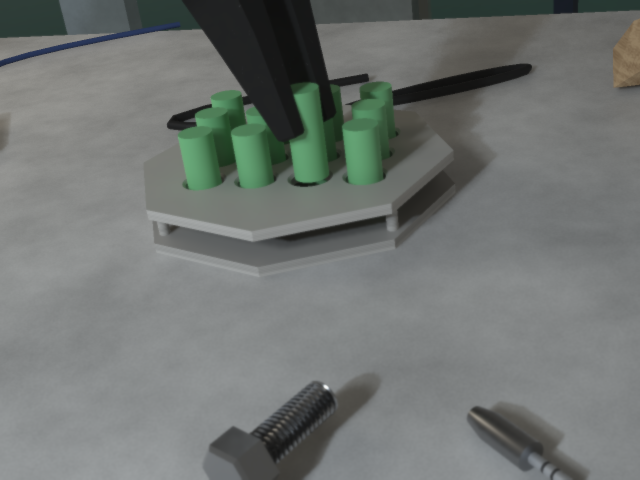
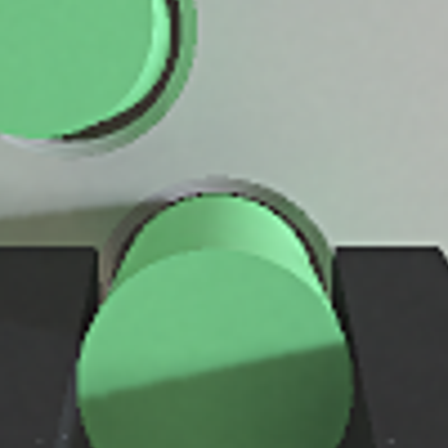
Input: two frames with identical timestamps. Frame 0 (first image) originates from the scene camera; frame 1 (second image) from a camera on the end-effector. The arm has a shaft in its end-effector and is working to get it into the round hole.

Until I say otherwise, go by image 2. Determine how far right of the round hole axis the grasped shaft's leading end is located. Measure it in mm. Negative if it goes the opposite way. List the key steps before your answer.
Tip at [216, 290], round hole at [216, 303]
Gap along the axis ≈ 1.1 mm
Pushed straight in, it lands at [216, 288]
Its miss has a component of 0.0 px left
Scale that way ≈ 12.38 px/mm
Offset = 0.0 / 12.38 = 0.0 mm
Answer: 0.0

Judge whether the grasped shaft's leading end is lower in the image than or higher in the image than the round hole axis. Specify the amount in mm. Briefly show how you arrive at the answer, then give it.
Tip at [216, 290], round hole at [216, 303]
Gap along the axis ≈ 1.1 mm
Pushed straight in, it lands at [216, 288]
Its miss has a component of 15.1 px up in the image
Scale that way ≈ 12.27 px/mm
Offset = 15.1 / 12.27 = 1.2 mm
Answer: higher, 1.2 mm

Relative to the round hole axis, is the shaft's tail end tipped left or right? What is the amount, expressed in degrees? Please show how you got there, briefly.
Tip at [216, 290]
30 mm back along its center line: [215, 354]
If it were straight, that would be at [217, 354]
The difference has a component of 1.5 px left
At about 16.15 px/mm, that's 1.5 / 16.15 = 0.1 mm
Its tail end leans asin(0.1 / 30) = 0° that way
Answer: 0°
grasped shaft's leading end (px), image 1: [312, 175]
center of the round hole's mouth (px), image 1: [310, 177]
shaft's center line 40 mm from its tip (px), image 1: [300, 88]
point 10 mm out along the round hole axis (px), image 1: [307, 156]
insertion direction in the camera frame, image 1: [0.12, 0.88, 0.46]
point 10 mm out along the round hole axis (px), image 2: [216, 322]
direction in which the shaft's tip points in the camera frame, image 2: [0.00, -0.14, 0.99]
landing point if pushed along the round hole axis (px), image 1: [312, 177]

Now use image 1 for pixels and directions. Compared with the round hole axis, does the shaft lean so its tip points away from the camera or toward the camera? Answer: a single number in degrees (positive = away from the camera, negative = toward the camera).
0

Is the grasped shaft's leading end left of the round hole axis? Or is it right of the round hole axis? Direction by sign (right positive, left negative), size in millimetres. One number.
+0.9

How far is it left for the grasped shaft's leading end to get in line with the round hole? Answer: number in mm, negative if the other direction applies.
+0.9
